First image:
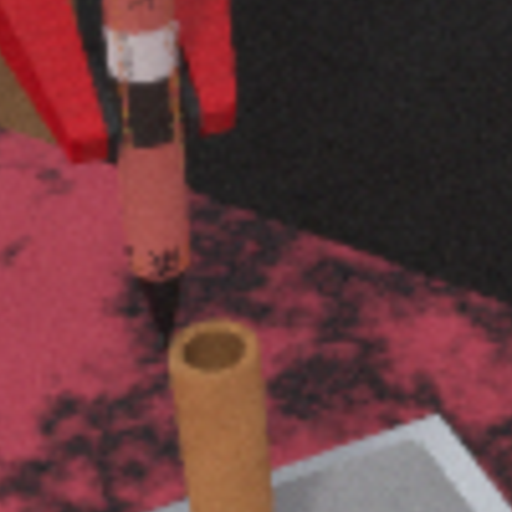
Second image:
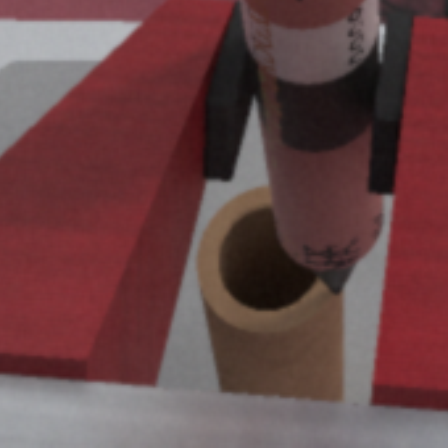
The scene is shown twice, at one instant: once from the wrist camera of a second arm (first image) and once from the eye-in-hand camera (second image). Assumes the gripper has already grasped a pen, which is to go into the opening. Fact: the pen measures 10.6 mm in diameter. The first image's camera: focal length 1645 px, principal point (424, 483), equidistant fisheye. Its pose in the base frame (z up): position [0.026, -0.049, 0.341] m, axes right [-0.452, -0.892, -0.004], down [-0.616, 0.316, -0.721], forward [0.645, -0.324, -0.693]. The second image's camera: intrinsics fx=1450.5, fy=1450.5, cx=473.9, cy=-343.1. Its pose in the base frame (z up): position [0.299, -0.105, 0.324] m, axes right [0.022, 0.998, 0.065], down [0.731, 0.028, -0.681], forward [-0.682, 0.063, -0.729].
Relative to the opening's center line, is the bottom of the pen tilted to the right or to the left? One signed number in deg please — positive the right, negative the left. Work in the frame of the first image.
-2
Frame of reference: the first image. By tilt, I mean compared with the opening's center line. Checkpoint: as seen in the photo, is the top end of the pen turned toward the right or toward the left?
right
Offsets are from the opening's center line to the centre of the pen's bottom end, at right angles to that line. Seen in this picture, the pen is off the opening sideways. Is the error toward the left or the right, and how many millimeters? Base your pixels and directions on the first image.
Toward the left, 8.0 mm
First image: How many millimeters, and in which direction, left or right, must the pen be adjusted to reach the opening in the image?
8.0 mm, right
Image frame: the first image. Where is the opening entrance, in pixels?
(213, 348)
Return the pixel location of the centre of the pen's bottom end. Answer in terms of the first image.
(166, 348)
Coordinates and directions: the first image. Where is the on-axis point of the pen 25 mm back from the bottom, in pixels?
(156, 230)
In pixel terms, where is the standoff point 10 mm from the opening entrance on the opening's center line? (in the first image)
(208, 303)
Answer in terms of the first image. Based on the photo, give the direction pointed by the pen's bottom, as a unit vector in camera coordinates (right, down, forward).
[-0.03, 0.72, 0.69]
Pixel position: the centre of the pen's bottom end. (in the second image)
(336, 290)
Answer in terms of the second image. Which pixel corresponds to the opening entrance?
(270, 256)
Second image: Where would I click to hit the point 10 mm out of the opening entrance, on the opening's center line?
(267, 220)
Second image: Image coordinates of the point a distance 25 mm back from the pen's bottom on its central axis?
(327, 190)
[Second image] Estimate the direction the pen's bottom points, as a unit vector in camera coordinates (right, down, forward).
[-0.03, 0.69, 0.72]
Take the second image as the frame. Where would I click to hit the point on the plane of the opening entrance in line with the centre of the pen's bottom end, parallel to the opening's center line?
(336, 290)
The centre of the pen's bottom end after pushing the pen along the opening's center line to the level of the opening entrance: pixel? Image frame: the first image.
(166, 349)
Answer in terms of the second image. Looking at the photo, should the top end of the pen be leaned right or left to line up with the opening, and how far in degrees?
Right, 2°
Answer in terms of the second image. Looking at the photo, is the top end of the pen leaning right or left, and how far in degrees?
Left, 2°
